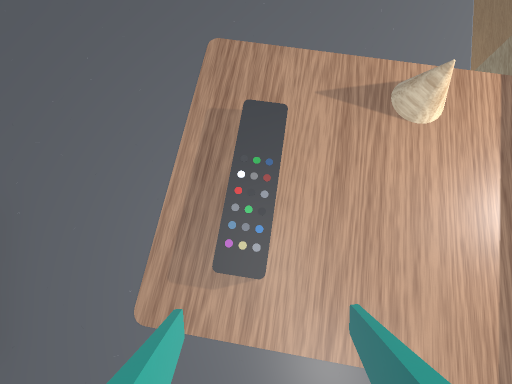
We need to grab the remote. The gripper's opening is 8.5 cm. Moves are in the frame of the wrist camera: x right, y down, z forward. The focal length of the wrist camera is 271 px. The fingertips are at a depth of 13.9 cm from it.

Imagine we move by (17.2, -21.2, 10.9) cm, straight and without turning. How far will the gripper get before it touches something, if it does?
All the way
